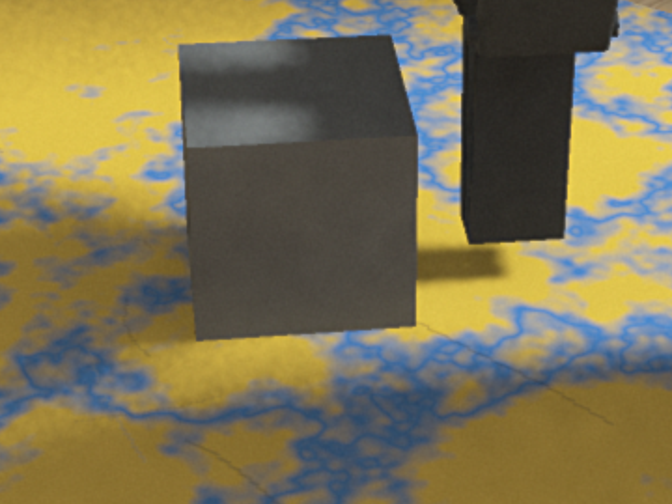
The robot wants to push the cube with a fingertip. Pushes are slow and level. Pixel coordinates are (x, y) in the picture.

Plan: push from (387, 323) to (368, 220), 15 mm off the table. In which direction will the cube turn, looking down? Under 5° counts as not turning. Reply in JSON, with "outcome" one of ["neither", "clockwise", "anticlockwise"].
{"outcome": "anticlockwise"}
